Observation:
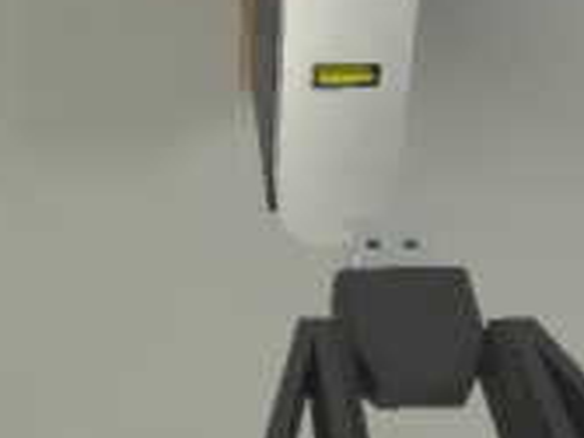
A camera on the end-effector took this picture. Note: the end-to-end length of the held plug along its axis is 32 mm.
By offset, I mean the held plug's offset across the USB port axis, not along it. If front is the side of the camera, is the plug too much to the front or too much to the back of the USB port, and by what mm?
Too much to the front, 2 mm.
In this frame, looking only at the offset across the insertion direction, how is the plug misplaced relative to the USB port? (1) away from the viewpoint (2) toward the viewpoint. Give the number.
2
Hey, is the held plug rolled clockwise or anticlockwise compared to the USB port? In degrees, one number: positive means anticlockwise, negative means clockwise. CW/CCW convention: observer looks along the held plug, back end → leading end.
-1.4
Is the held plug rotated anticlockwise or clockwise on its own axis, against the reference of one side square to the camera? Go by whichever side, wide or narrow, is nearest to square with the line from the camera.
Clockwise
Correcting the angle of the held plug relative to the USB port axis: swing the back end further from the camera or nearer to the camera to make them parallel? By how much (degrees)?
9.5 degrees nearer
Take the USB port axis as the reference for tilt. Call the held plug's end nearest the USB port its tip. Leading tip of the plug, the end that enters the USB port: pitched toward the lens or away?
Toward the lens
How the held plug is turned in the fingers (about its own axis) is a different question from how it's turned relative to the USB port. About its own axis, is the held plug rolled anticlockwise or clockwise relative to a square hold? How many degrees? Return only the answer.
0.2 degrees clockwise
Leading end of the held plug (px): [383, 229]
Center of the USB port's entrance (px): [346, 75]
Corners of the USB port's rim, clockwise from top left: [313, 63], [381, 62], [379, 87], [311, 89]
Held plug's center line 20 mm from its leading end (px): [406, 328]
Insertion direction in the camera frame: [0.00, -0.60, 0.80]
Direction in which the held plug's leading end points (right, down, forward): [-0.03, -0.72, 0.69]
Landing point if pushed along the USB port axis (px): [339, 68]
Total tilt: 9.6 degrees
